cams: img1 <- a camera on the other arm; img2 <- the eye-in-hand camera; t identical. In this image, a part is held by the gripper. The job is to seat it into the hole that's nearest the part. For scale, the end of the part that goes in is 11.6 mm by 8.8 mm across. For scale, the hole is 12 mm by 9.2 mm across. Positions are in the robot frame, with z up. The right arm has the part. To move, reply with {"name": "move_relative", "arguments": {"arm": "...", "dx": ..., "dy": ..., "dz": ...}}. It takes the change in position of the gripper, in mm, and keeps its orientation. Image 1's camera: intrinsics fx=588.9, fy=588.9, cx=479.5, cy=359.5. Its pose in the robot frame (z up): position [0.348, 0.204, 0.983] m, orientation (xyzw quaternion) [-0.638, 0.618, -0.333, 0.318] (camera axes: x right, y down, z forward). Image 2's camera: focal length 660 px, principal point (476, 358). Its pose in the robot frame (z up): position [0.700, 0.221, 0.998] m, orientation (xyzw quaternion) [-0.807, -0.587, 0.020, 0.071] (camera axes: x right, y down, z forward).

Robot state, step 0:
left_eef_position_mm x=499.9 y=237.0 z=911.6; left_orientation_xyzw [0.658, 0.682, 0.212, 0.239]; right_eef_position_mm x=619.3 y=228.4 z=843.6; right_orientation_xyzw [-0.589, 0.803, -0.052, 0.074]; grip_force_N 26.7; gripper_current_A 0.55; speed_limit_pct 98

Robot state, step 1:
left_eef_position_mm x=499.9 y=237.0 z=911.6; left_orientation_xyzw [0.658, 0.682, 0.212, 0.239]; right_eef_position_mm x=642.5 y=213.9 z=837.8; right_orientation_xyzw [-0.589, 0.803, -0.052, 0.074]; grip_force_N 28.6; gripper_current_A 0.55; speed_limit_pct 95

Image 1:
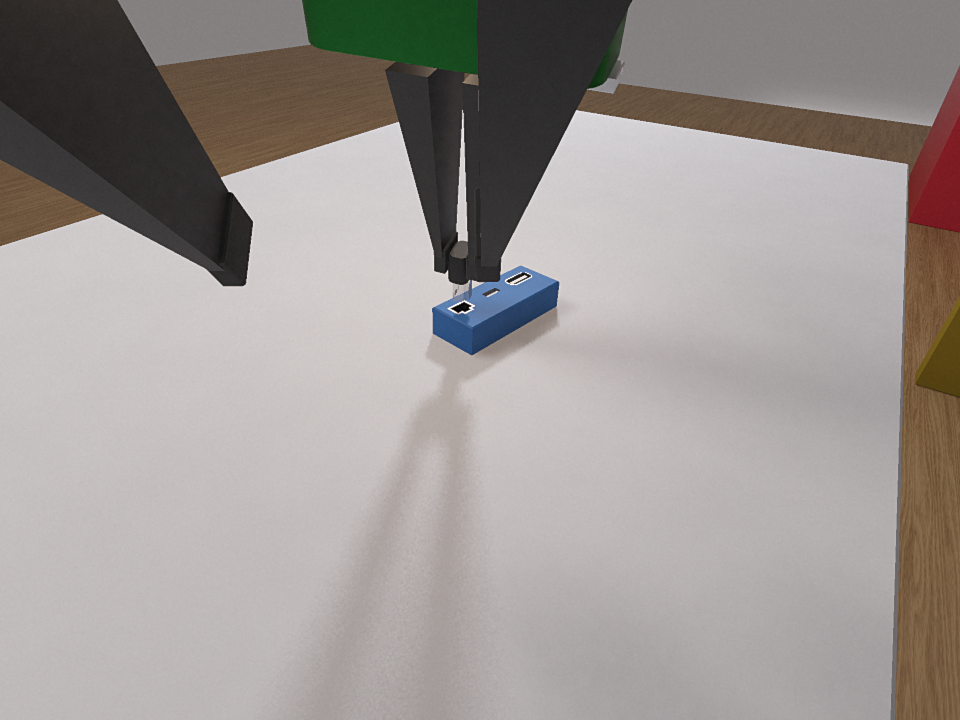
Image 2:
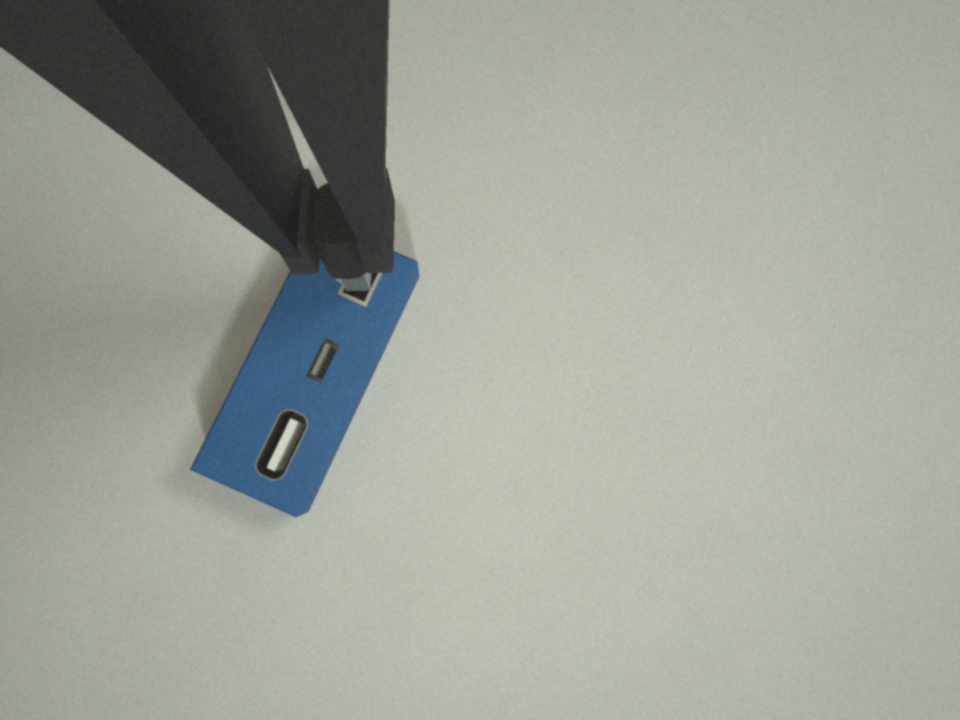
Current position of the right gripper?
x=642.5 y=213.9 z=837.8
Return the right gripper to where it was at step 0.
{"name": "move_relative", "arguments": {"arm": "right", "dx": -23.2, "dy": 14.5, "dz": 5.8}}
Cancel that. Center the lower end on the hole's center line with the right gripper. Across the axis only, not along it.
{"name": "move_relative", "arguments": {"arm": "right", "dx": 0.0, "dy": -0.1, "dz": 0.0}}
